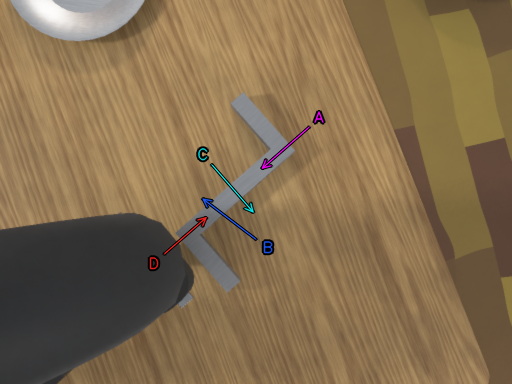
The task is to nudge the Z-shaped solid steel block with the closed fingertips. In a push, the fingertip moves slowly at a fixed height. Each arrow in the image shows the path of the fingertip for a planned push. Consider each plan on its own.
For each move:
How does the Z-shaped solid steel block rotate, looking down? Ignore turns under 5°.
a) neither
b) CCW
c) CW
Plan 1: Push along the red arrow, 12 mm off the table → a
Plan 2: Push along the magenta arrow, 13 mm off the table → a
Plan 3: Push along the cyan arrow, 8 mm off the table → a
